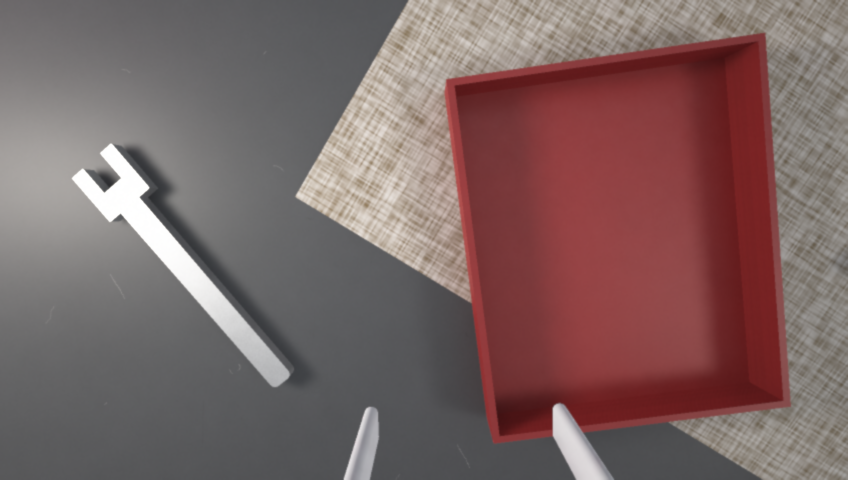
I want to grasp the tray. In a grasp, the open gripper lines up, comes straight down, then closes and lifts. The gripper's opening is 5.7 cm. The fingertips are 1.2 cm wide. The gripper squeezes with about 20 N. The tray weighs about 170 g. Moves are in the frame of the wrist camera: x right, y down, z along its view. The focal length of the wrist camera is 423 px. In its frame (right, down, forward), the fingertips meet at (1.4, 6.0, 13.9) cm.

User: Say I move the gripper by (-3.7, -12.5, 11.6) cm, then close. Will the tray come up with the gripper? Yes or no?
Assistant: No

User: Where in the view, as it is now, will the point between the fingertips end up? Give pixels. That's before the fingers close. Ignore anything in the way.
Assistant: (384, 131)

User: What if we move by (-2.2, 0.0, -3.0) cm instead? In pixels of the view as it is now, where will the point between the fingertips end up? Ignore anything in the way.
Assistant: (392, 472)

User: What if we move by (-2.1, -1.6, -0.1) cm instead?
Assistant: (402, 375)

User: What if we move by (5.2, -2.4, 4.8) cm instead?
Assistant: (572, 320)

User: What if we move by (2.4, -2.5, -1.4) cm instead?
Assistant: (550, 358)
